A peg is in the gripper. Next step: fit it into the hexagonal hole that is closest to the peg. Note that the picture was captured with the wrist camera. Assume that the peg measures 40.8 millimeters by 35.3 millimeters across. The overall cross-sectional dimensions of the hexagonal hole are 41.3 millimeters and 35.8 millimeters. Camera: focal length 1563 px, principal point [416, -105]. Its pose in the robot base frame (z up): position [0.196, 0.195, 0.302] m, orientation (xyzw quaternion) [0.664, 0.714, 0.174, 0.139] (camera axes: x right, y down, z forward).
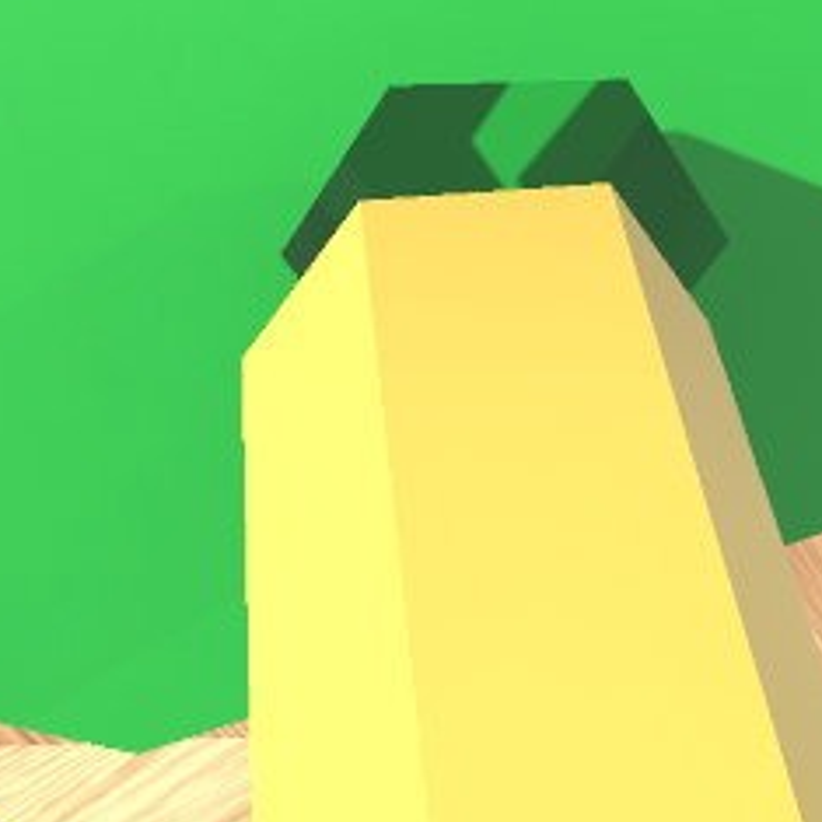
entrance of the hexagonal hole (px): [505, 248]
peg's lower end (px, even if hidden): [476, 329]
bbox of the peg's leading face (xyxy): [270, 186, 678, 455]
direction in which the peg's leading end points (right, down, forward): [-0.11, -0.55, 0.83]
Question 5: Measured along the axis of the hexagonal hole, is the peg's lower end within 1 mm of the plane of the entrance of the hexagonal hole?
no
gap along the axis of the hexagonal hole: 8.3 mm
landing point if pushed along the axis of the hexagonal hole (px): [470, 267]
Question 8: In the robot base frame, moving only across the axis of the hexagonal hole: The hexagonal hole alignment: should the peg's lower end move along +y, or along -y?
+y
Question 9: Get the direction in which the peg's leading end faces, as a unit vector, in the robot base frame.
[-0.13, -0.09, -0.99]
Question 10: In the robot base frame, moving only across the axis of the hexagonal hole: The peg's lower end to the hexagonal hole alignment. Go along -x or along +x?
-x
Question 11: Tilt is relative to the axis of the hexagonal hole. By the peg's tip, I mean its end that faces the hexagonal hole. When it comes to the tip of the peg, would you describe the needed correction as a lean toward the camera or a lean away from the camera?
Away
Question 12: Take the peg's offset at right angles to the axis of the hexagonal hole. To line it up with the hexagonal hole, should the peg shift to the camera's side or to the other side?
the camera's side
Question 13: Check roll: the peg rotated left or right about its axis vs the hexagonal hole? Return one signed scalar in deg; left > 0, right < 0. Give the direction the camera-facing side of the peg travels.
-1
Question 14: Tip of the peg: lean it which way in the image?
Right
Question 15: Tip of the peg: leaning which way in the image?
Left
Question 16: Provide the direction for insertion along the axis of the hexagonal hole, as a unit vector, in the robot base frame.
[0.00, 0.00, -1.00]
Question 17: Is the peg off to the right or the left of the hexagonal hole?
It's off to the left.
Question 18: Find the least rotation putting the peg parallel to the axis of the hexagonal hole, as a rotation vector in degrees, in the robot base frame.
[5, -8, 0]
